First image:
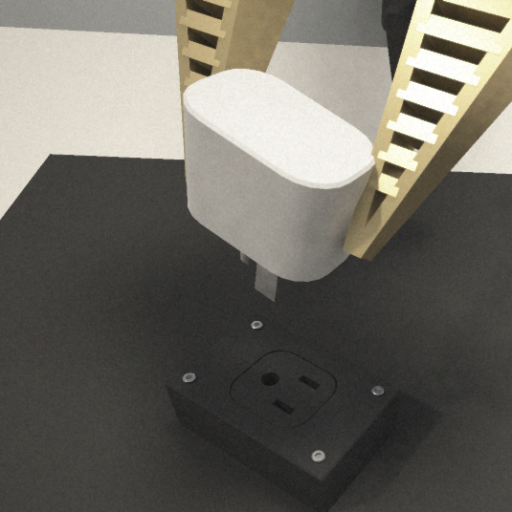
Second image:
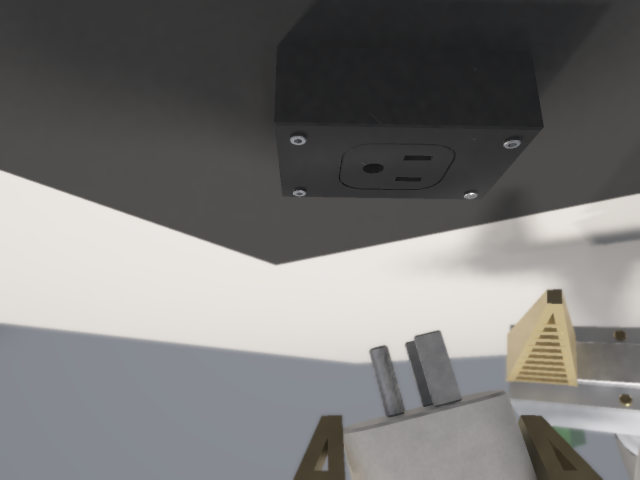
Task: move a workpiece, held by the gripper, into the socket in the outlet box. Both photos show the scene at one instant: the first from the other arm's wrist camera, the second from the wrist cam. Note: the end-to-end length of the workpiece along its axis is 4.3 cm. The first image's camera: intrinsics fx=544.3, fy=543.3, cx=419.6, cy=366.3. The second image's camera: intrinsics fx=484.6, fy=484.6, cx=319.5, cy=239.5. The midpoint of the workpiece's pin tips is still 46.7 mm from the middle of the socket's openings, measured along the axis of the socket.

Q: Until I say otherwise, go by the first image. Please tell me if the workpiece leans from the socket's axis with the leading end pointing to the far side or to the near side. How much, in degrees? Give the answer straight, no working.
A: 9° to the far side
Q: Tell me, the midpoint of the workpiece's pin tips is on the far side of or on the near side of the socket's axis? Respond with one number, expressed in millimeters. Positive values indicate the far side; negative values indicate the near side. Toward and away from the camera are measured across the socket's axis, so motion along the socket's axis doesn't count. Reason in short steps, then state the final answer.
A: The first image: leading end at [267, 271], socket at [284, 386]
The second image: leading end at [401, 341], socket at [394, 168]
Let g be the gap along the axis, d the offset away from the first image's camera, and s the offset to the right in the first image
s ≈ -0.4 mm
In the first image it looks 30.8 mm out along the axis: 0.65 g + 0.76 d = 30.8
In the second image it looks 41.7 mm out along the axis: 0.89 g - 0.37 d - 0.26 s = 41.7
Solving: g = 46.9 mm, d = 0.4 mm
Answer: 0.4
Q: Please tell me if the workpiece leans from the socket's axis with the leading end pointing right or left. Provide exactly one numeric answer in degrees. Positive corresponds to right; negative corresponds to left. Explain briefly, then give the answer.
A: Leading end at [267, 271]
30 mm back along its center line: [277, 176]
If it were straight, that would be at [252, 163]
The difference has a component of 23.3 px right
At about 4.65 px/mm, that's 23.3 / 4.65 = 5.0 mm
Its back end leans asin(5.0 / 30) = 10° that way, so its leading end points left
Answer: -10
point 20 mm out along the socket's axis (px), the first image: [278, 343]
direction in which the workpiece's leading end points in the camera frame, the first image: [-0.30, 0.56, 0.77]
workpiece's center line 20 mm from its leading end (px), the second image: [425, 427]
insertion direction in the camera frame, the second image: [0.00, -0.95, 0.32]
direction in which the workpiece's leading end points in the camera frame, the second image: [-0.23, -0.92, 0.31]
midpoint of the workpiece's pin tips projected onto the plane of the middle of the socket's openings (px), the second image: [392, 168]
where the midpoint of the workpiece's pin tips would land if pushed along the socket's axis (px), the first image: [282, 386]
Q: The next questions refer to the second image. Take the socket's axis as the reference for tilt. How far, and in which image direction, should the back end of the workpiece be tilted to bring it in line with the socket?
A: 13° to the left
